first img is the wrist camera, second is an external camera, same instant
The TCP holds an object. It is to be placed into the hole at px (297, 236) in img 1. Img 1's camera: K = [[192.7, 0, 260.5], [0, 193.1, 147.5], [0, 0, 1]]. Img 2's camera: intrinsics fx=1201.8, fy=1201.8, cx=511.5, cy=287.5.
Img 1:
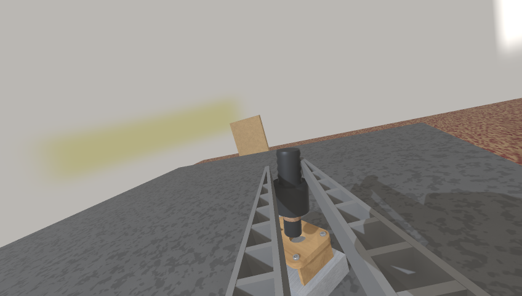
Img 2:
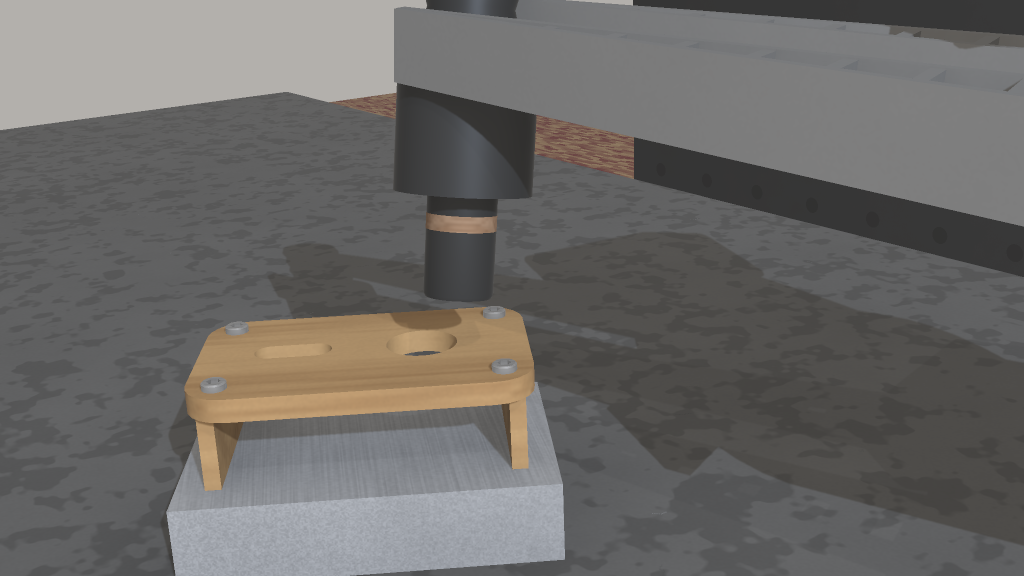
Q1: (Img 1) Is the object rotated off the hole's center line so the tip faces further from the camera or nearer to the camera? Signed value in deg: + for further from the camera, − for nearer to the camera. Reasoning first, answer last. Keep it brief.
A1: If it were straight, the object would be seen about 56° from end-on
It's seen about 57° from end-on
Its rear end leans 57 - 56 = 1° further from the camera, so its tip points nearer to the camera
Answer: -1
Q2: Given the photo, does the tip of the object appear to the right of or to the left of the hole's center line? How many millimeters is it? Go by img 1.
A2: Left, 2.5 mm
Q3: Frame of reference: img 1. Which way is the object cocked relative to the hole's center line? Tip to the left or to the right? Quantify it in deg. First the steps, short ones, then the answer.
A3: Tip at (293, 232)
50 mm back along its center line: (288, 166)
If it were straight, that would be at (275, 168)
The difference has a component of 13.7 px to the right
At about 1.46 px/mm, that's 13.7 / 1.46 = 9.4 mm
Its rear end leans asin(9.4 / 50) = 11° that way, so its tip points to the left
Answer: Left, 11°
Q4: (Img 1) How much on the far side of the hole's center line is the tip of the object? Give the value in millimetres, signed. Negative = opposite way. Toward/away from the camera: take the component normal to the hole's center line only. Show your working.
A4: Img 1: tip at (293, 232), hole at (297, 236)
Img 2: tip at (458, 296), hole at (421, 342)
Let g be the gap along the axis, d the offset away from img 1's camera, and s the offset to the right in img 1
s ≈ -2.5 mm
In img 1 it looks 3.4 mm out along the axis: 0.82 g + 0.58 d + 0.01 s = 3.4
In img 2 it looks 7.1 mm across the axis (right is positive): -0.81 d + 0.59 s = 7.1
Solving: g = 11.7 mm, d = -10.6 mm
Answer: -10.6
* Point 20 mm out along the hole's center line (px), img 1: (291, 214)
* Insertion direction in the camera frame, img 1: [0.27, 0.95, 0.16]
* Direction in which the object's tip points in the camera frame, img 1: [0.08, 0.98, 0.16]
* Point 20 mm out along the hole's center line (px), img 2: (415, 242)
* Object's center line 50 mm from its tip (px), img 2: (471, 15)
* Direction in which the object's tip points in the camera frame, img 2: [-0.05, 0.99, 0.15]
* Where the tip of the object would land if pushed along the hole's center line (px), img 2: (461, 355)
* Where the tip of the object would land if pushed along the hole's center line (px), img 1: (296, 246)
